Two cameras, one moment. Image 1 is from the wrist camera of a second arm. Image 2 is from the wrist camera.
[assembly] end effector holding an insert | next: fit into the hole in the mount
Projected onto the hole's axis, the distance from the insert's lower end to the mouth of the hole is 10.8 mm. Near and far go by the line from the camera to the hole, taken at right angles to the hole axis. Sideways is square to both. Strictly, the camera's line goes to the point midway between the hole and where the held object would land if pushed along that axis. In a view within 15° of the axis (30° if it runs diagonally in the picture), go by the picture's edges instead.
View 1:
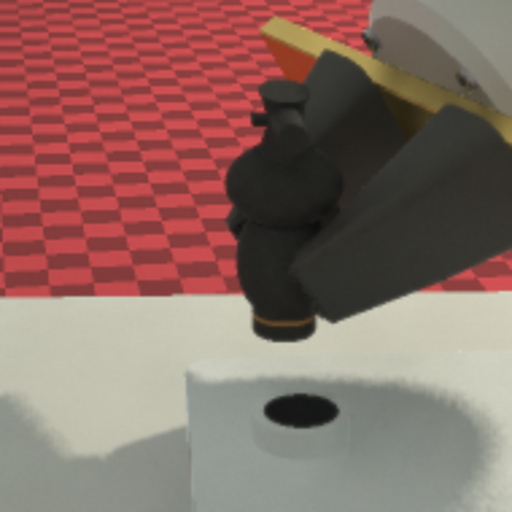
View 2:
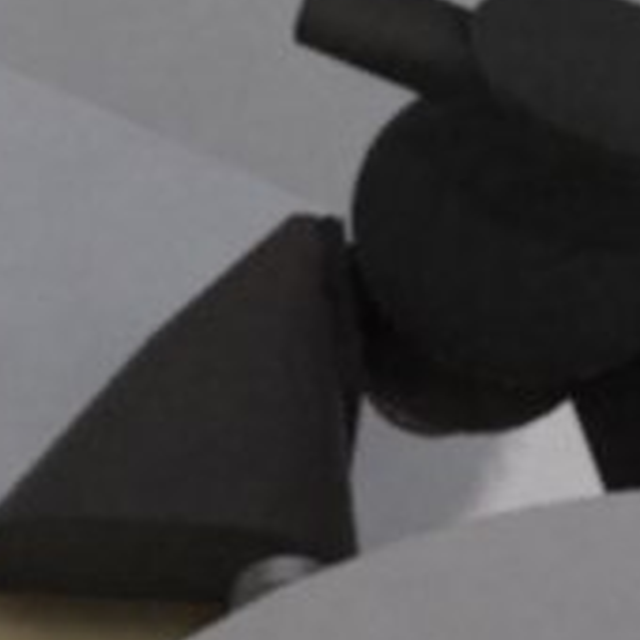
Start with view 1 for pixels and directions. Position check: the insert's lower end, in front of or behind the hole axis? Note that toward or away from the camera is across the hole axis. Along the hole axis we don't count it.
Behind
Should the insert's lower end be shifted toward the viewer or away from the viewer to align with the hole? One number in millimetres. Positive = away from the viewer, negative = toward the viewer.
-15.4
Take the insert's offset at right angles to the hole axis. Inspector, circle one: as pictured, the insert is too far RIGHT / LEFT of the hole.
Left
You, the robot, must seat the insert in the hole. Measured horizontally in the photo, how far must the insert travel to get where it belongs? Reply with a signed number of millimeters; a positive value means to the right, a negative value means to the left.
+3.5 mm
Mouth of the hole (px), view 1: (301, 410)
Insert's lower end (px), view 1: (284, 329)
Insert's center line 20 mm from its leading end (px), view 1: (284, 237)
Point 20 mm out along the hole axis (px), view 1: (301, 318)
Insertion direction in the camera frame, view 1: [-0.03, 0.85, 0.53]
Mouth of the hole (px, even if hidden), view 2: (260, 357)
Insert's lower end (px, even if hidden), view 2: (426, 372)
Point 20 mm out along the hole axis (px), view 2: (276, 279)
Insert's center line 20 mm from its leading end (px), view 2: (479, 286)
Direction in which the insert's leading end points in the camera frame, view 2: [-0.01, 0.40, 0.92]
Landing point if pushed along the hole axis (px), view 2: (405, 406)
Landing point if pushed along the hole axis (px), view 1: (284, 377)
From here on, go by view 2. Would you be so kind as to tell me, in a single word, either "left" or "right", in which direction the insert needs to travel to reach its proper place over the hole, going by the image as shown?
left
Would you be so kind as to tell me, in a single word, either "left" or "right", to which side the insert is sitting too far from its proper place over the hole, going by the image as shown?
right
